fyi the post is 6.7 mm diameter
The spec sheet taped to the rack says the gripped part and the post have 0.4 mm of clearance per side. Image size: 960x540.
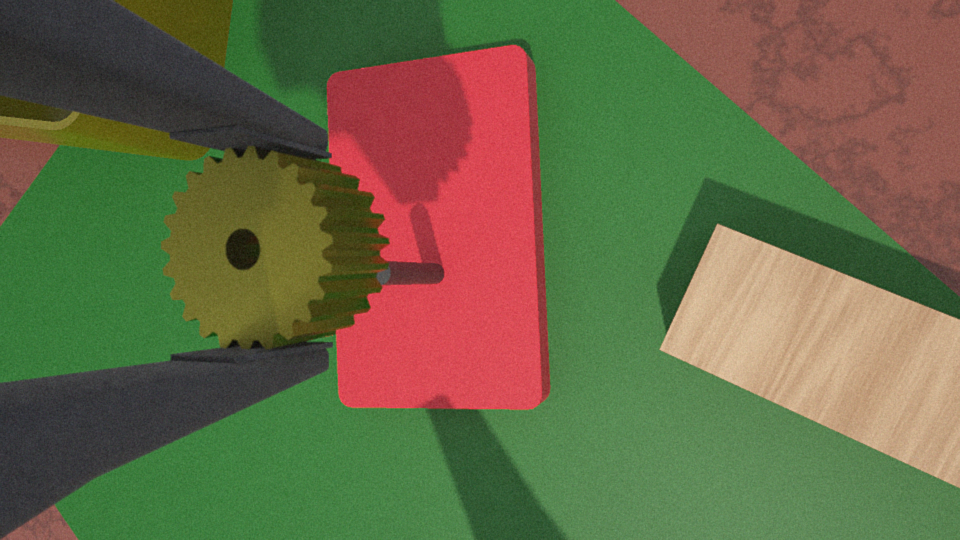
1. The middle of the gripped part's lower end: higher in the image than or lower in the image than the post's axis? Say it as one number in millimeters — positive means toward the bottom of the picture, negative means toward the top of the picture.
-4.7
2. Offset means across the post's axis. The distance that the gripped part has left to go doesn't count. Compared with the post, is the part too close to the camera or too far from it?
Too close
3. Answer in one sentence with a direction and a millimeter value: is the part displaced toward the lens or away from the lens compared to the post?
It is displaced 5.2 mm toward the lens.
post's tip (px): x=379, y=272
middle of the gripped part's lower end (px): x=310, y=249
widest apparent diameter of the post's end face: 25 px
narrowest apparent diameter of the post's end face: 23 px
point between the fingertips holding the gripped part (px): x=303, y=250
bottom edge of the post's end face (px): x=378, y=285
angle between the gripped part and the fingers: 3°
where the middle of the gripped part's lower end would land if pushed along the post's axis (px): x=397, y=255
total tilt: 2°
